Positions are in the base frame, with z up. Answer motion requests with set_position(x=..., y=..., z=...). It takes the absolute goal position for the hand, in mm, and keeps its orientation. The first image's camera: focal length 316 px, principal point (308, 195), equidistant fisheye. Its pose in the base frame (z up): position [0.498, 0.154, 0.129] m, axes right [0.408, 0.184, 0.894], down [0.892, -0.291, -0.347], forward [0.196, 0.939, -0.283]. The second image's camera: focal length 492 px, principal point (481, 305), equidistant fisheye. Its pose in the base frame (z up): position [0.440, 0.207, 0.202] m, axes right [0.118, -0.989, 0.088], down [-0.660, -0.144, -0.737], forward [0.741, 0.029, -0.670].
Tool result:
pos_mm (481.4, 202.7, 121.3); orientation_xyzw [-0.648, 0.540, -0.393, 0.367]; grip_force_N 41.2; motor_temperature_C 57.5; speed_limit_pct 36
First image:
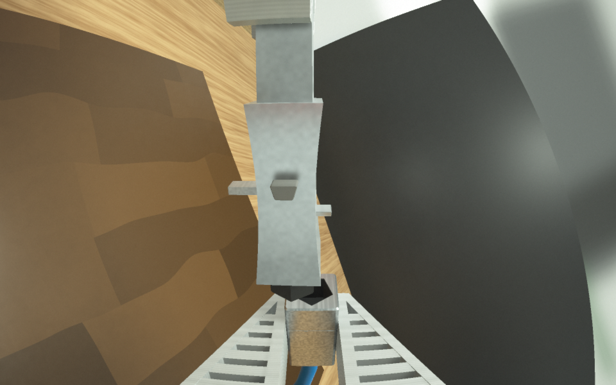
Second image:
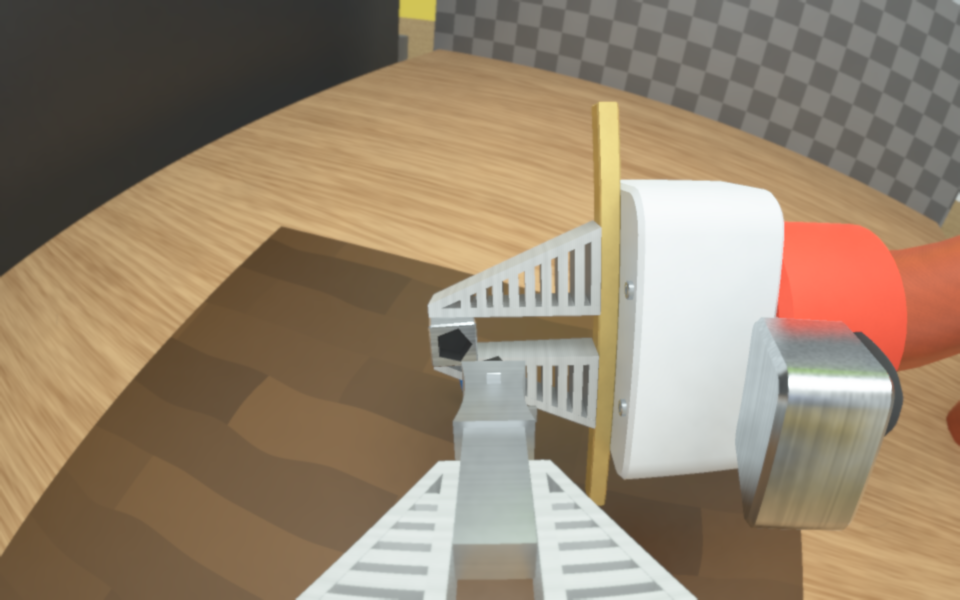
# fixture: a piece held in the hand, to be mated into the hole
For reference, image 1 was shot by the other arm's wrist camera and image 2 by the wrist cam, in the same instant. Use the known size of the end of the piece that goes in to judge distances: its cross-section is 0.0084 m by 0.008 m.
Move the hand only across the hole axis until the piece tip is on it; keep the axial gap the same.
set_position(x=480.8, y=213.2, z=123.7)
